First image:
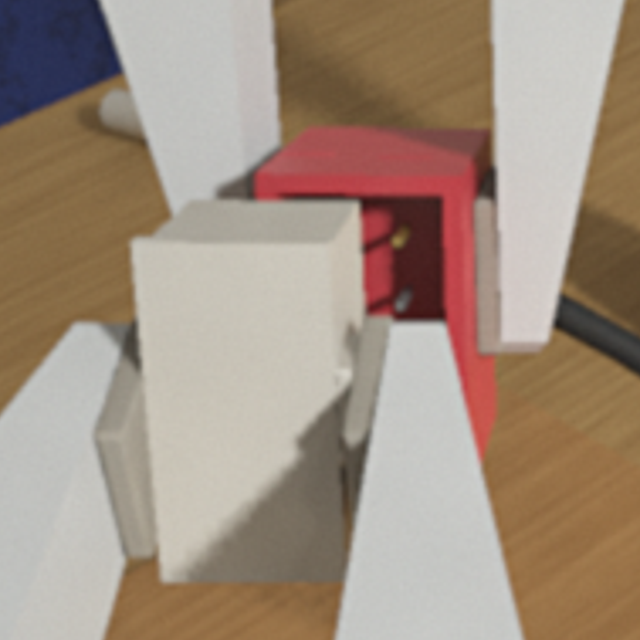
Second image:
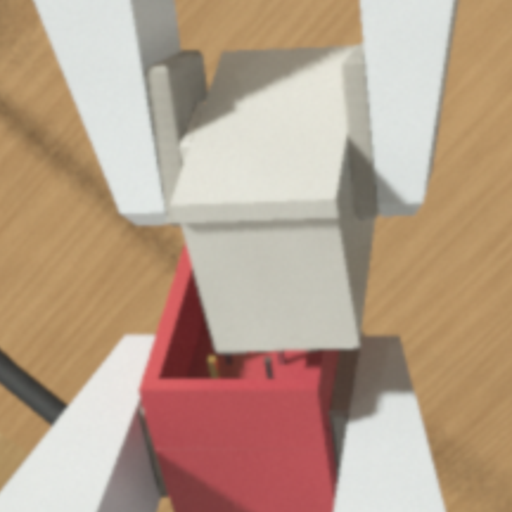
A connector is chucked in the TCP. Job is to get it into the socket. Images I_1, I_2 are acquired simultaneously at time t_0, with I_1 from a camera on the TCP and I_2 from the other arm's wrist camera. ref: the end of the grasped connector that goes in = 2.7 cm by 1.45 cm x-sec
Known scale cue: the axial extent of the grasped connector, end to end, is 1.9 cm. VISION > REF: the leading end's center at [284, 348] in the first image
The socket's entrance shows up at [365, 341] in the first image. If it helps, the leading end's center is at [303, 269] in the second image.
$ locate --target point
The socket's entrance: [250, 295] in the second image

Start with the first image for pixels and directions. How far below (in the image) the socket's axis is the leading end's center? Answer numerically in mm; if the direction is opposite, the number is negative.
-1
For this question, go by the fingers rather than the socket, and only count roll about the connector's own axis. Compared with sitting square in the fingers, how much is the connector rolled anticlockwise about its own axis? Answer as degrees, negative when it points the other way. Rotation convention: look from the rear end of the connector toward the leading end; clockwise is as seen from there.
0.0
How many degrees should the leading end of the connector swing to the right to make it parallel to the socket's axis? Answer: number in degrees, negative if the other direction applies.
2.4
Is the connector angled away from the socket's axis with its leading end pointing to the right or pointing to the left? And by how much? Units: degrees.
left, 2.4°
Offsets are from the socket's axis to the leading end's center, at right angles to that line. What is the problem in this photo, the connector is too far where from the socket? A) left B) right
A
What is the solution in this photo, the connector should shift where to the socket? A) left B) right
B
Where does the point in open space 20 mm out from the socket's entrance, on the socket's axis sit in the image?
[321, 414]
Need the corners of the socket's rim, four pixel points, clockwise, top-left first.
[275, 192], [443, 195], [450, 482], [292, 479]
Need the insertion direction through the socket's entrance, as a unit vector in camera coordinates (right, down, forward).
[0.01, -0.33, 0.94]
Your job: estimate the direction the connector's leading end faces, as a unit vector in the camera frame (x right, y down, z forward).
[-0.03, -0.33, 0.94]
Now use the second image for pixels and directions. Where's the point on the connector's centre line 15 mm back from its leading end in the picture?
[280, 151]
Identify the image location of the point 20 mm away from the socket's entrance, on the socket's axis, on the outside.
[221, 139]
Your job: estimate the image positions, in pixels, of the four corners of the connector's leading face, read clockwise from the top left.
[256, 200], [379, 196], [359, 349], [217, 354]
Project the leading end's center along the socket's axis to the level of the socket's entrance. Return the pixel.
[308, 297]
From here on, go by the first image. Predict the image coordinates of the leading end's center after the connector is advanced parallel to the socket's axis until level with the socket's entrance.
[294, 335]
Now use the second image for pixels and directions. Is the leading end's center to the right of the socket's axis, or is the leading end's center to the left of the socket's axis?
right
